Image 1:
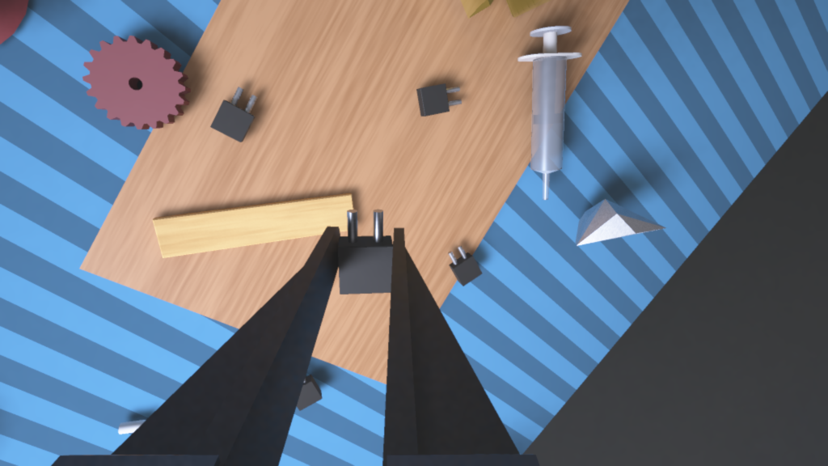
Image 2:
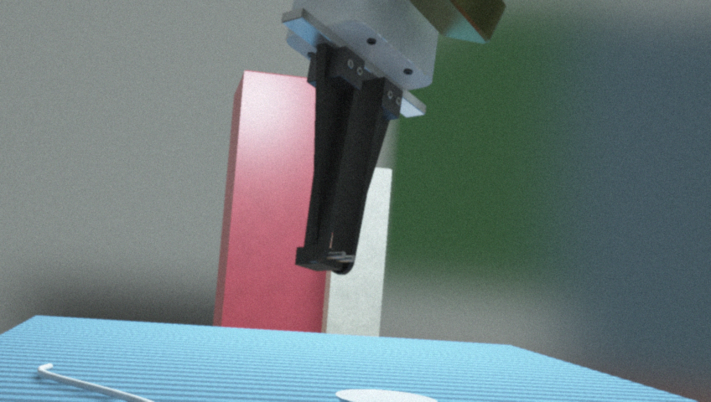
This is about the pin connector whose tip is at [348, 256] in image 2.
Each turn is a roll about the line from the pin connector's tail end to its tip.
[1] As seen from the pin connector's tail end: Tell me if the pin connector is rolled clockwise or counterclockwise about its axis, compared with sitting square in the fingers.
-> clockwise
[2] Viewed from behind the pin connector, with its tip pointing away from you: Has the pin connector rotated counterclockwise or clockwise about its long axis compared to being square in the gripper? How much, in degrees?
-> clockwise, 5 degrees
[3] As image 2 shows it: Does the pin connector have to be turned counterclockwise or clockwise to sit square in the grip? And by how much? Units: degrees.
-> clockwise, 5 degrees
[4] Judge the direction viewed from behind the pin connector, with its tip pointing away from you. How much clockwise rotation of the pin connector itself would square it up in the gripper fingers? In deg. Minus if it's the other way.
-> -5
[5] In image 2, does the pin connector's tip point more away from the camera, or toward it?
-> toward
